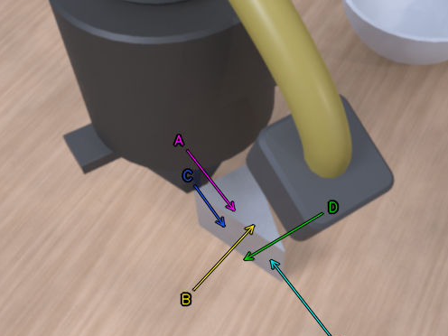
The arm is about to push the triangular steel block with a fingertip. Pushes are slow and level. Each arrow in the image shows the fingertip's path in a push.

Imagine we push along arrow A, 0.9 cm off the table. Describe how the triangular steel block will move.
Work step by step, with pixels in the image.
The push goes from (187, 150) to (234, 210).
In the image, it goes mostly down.
The center of mass is at (243, 217). Projected to the push's height, it's at (243, 222).
The push's line passes through the center of mass.
Pushing down, through the center of mass, slides it with almost no turn.
Answer: It slides along with almost no turn.
